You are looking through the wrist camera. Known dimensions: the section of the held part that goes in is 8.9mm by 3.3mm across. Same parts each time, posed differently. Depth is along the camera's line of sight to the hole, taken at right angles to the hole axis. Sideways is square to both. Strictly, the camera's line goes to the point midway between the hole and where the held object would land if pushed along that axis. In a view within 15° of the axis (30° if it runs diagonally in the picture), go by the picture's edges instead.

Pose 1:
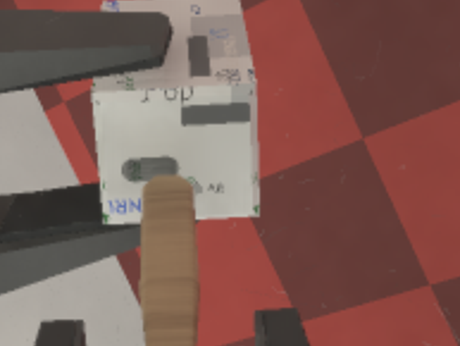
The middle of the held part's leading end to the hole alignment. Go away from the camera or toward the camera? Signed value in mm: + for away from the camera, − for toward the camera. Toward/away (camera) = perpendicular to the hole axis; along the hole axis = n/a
-2.1

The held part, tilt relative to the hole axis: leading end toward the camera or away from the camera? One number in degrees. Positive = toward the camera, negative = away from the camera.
0

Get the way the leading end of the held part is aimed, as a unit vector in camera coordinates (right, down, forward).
[-0.01, -0.48, 0.88]

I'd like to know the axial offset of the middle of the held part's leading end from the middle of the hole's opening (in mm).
0.2 mm

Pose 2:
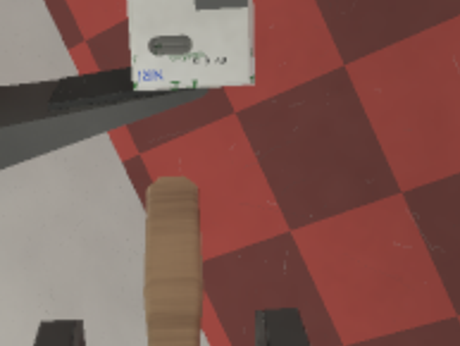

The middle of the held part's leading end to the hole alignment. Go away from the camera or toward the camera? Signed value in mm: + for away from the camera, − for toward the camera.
0.0

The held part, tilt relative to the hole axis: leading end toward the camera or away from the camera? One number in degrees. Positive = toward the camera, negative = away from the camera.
0

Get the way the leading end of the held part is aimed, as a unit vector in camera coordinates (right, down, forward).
[0.00, -0.48, 0.88]

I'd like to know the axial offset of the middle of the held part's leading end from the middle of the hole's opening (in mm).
69.8 mm

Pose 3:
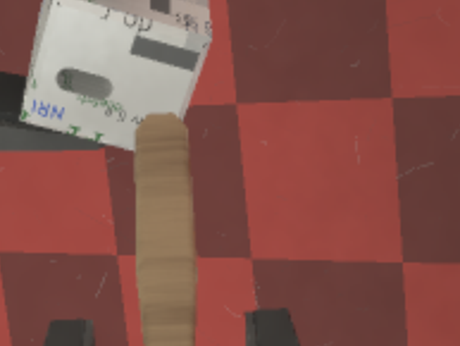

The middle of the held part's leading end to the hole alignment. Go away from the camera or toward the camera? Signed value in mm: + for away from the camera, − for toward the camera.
-0.6

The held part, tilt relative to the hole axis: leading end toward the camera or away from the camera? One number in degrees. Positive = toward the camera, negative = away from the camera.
+9

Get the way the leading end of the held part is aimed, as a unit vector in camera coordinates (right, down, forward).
[-0.03, -0.67, 0.74]

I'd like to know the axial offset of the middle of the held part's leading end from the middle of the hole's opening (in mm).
10.5 mm

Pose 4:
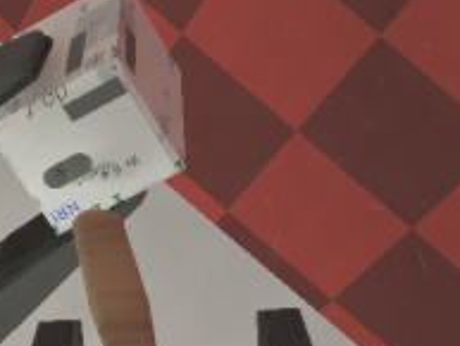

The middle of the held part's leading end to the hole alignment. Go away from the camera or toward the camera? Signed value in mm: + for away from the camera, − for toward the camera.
-1.4

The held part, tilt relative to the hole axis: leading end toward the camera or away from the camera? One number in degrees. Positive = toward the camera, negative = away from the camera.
-7

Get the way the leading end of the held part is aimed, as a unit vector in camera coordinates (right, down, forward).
[-0.15, -0.38, 0.91]

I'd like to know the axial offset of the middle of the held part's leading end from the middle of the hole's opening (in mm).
13.4 mm

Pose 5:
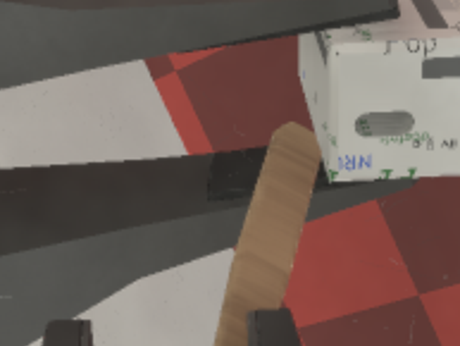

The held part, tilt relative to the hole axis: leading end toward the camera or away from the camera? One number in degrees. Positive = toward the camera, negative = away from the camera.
+4

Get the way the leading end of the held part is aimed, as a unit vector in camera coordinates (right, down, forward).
[0.24, -0.62, 0.75]

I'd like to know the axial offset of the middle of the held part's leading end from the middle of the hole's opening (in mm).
0.7 mm
